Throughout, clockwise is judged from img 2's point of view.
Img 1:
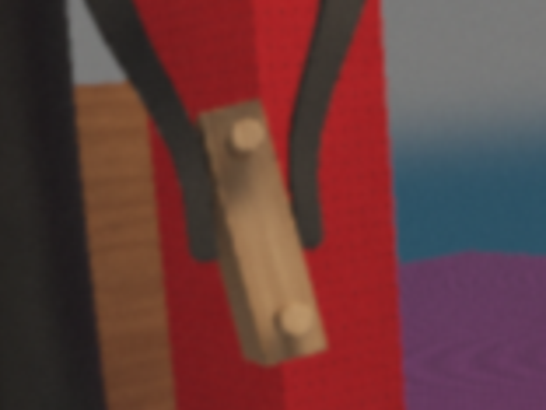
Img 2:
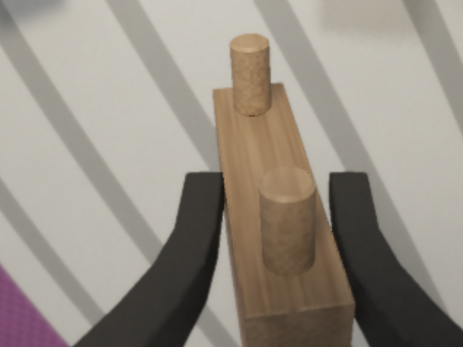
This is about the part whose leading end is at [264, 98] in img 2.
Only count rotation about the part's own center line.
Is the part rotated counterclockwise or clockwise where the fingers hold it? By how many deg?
9 deg counterclockwise
